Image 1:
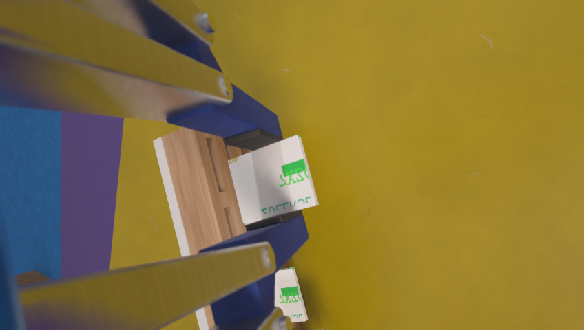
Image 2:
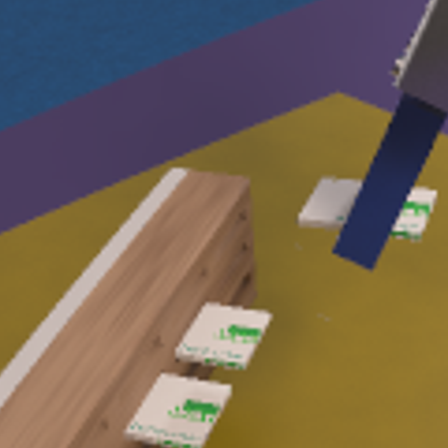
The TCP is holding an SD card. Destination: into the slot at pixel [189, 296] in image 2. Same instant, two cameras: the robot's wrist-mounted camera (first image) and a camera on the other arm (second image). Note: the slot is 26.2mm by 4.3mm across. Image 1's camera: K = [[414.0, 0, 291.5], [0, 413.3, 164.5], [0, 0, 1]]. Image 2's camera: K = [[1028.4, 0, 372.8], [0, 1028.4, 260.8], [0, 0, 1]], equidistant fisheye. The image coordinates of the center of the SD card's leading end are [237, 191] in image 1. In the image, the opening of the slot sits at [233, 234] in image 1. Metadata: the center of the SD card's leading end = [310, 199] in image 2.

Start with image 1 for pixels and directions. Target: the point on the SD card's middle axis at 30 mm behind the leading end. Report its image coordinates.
[303, 171]
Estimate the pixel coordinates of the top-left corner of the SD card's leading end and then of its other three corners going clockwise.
[227, 160], [231, 160], [246, 222], [243, 223]
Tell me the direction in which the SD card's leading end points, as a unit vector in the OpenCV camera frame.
[-0.80, 0.26, 0.54]
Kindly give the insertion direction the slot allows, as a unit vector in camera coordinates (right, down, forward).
[-0.80, 0.26, 0.54]
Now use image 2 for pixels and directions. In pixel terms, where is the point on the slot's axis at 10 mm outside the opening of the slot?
[223, 301]
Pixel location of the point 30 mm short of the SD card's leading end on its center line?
[421, 213]
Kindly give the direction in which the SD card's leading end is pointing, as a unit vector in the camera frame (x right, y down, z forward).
[-0.97, -0.13, 0.19]
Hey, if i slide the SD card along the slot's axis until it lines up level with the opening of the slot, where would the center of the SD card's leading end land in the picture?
[204, 186]
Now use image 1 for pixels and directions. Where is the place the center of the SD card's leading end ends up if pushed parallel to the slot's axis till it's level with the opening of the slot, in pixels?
[183, 208]
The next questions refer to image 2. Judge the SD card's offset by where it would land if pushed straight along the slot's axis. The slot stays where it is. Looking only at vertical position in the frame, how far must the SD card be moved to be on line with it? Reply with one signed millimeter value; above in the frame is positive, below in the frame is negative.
-30 mm
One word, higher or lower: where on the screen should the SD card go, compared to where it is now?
lower
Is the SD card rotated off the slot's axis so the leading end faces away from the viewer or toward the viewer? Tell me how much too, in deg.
0°
